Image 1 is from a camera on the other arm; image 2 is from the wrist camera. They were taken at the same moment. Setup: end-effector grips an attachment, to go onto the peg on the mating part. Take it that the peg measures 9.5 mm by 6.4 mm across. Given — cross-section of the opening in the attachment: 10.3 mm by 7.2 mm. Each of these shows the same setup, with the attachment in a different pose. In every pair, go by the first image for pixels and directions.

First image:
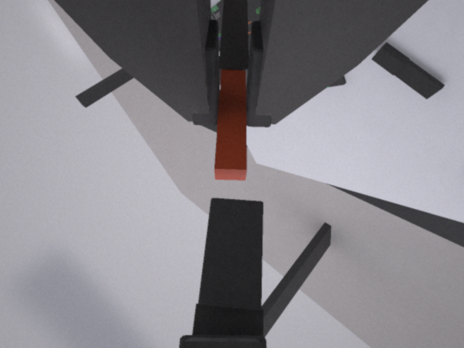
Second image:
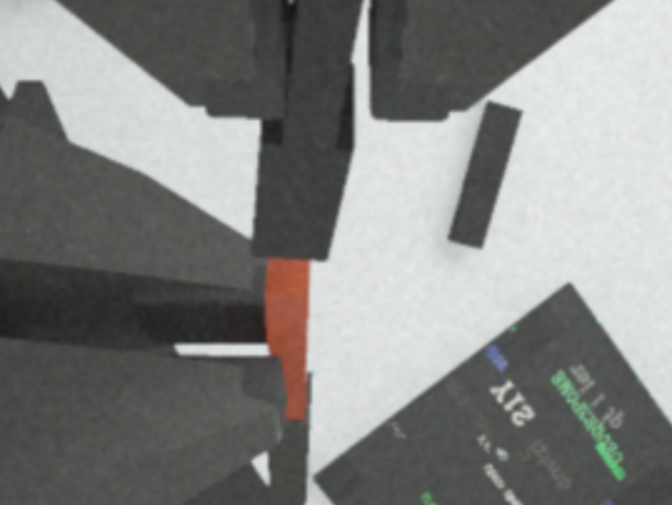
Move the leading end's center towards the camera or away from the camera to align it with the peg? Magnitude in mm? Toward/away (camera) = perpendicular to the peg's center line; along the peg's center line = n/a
Towards, 0.3 mm
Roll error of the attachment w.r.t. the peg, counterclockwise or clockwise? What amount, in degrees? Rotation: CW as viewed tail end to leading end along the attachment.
Counterclockwise, 1°
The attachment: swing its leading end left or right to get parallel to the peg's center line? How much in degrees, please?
Left, 3°
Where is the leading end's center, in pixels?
(236, 205)
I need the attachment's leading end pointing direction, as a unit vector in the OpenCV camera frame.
[0.08, -0.88, 0.46]

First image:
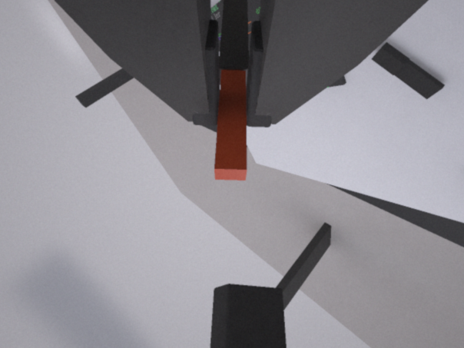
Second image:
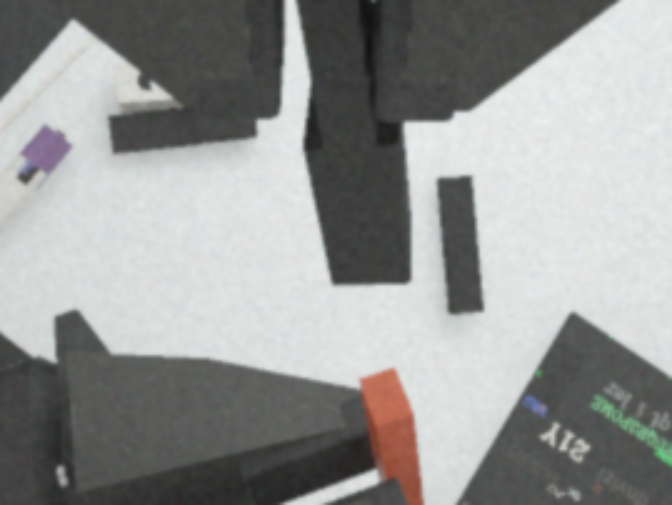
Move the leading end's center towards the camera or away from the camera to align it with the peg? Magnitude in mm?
Towards, 2.5 mm
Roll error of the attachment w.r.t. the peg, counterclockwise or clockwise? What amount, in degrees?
Clockwise, 20°
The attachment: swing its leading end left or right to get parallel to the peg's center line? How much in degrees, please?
Left, 1°
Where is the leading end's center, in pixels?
(247, 288)
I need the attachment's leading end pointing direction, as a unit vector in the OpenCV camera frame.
[0.04, -0.84, 0.54]

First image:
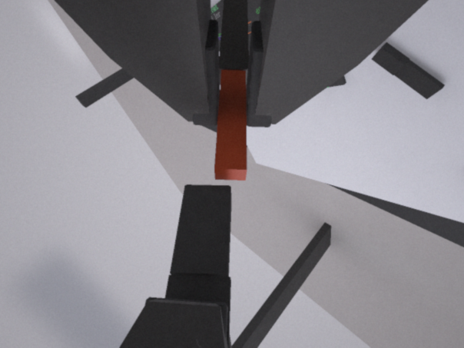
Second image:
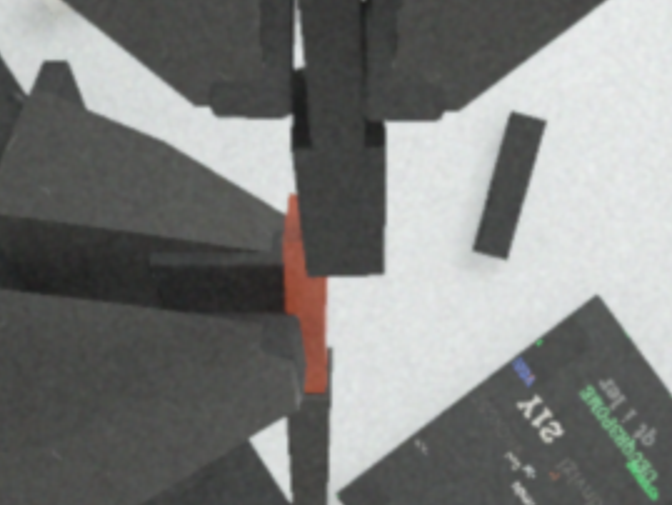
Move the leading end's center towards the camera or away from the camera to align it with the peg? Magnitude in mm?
Towards, 6.1 mm
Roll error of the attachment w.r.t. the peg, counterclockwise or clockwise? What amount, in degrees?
Counterclockwise, 2°
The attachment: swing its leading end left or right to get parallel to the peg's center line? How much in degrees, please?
Left, 1°
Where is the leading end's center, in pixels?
(209, 193)
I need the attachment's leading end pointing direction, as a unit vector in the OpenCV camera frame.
[0.04, -0.81, 0.59]

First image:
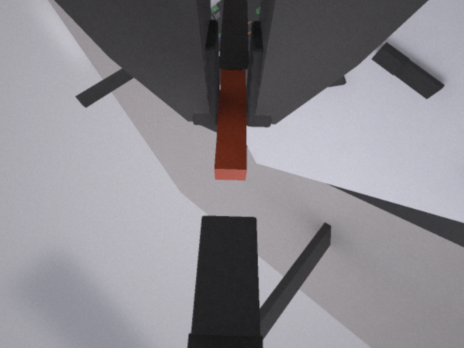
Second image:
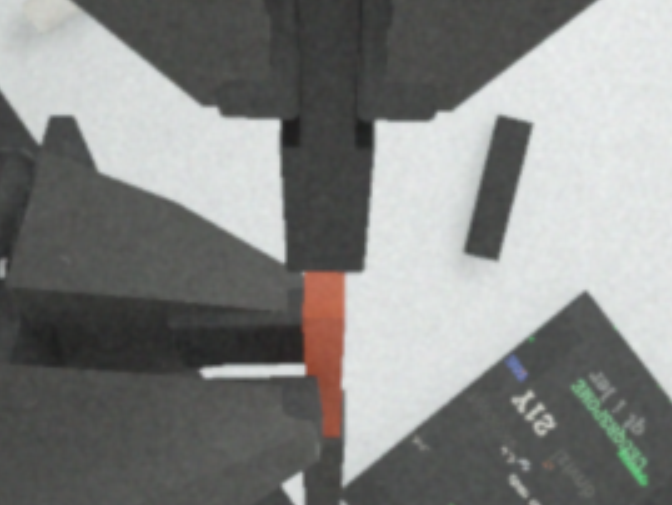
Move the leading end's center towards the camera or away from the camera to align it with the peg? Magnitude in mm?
0.0 mm
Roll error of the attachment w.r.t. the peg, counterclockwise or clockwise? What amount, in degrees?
0°
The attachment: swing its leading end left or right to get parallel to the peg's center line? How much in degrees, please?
0°
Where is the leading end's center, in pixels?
(229, 222)
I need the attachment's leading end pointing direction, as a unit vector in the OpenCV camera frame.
[0.03, -0.84, 0.54]

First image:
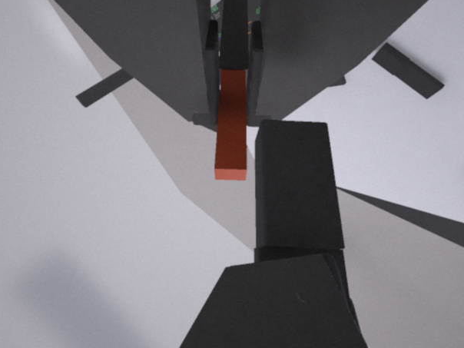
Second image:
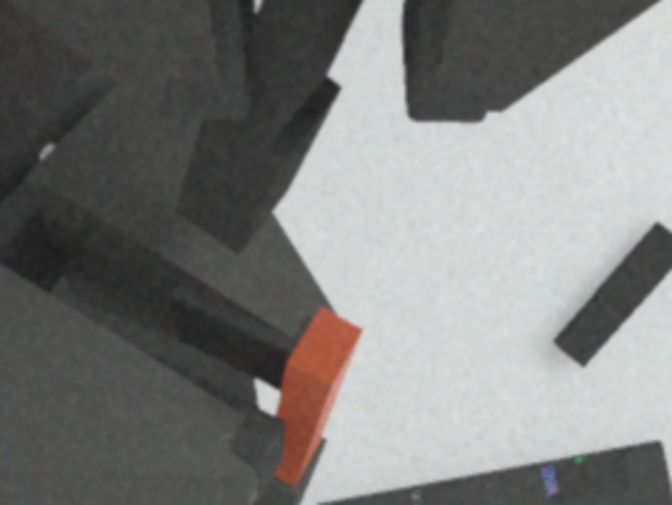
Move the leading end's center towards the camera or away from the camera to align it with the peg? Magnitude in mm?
Away, 19.9 mm
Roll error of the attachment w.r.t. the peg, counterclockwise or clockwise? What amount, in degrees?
Clockwise, 2°
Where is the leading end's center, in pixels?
(288, 132)
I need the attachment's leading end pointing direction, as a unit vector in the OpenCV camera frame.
[0.02, -0.93, 0.37]
